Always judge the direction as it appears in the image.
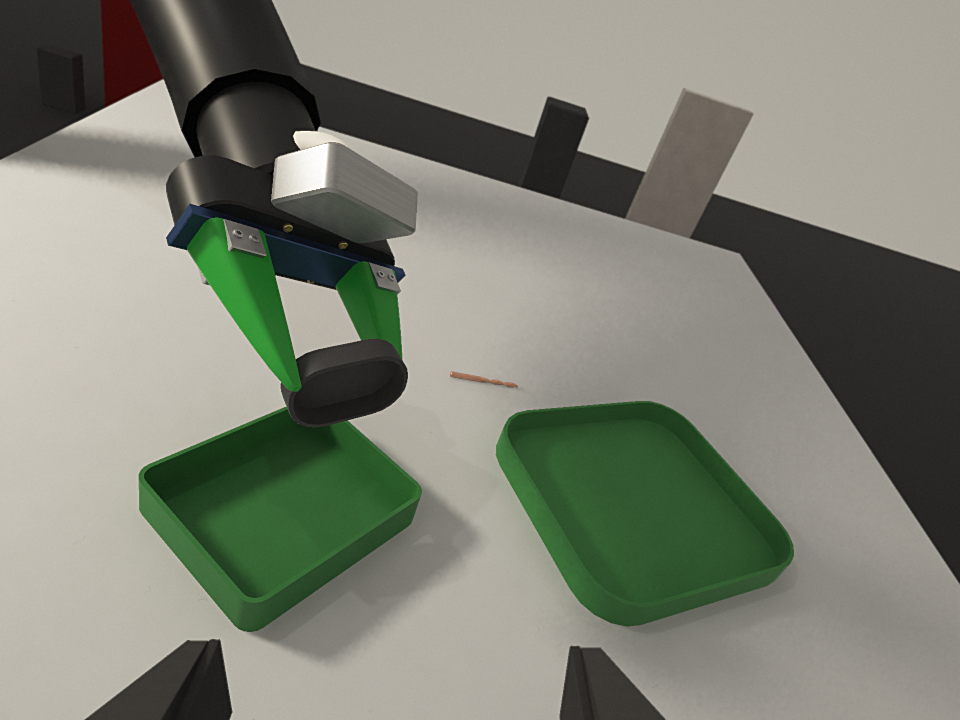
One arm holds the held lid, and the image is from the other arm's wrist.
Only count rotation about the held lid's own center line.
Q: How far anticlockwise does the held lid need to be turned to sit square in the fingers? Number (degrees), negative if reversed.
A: -30
